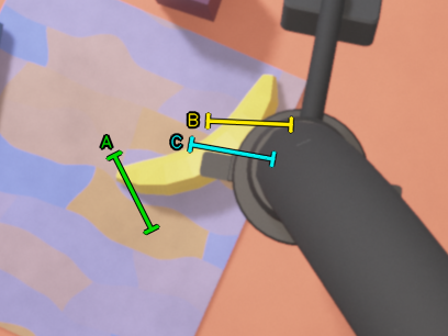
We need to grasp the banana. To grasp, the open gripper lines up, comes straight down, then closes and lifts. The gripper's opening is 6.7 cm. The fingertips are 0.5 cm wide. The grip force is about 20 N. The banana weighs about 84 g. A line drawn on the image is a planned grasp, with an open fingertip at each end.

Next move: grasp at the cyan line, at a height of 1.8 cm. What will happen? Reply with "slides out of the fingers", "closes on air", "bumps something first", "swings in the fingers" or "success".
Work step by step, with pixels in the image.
Open fingertips: [191, 144] and [272, 159]
Way in: clear.
The fingers overlap it by 1.1 cm from their tips.
They meet a corner or a slope.
That's too steep for friction to hold.
Answer: slides out of the fingers
